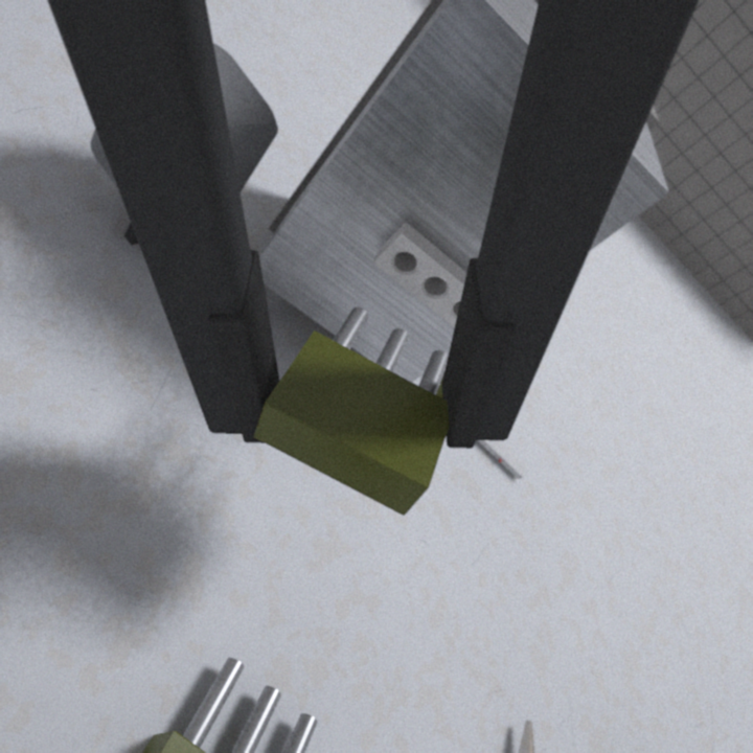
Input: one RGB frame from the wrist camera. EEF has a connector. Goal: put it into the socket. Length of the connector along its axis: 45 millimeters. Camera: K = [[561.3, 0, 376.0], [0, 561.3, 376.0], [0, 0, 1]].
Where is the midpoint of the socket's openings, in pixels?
[435, 287]

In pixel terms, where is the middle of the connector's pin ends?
[400, 335]

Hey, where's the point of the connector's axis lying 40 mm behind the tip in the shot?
[345, 446]

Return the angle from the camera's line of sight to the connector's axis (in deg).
41°

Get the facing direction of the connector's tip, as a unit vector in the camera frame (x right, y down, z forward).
[0.32, -0.64, 0.70]

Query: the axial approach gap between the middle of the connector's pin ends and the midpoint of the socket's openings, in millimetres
28.9 mm

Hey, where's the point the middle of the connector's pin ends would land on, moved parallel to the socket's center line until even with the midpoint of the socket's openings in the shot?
[418, 274]

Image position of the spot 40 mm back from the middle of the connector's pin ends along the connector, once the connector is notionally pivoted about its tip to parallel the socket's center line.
[365, 454]

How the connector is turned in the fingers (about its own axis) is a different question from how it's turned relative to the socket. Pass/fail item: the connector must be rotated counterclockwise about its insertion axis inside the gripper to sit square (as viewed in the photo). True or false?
True

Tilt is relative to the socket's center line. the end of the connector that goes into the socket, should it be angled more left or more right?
left

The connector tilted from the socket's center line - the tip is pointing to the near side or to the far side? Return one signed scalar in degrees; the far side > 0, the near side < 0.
1

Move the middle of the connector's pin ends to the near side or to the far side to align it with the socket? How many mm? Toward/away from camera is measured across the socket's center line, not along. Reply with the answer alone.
Far side, 3.2 mm

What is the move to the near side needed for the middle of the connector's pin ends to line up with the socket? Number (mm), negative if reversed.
-3.2

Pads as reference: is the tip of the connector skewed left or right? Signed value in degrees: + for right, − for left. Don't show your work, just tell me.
19

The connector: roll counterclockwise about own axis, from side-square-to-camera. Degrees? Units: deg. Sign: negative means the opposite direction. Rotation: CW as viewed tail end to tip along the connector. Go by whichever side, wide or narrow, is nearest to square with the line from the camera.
-2

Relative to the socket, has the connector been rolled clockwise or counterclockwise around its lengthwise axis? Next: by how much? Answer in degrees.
Counterclockwise, 17°

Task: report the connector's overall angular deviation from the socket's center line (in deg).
7°
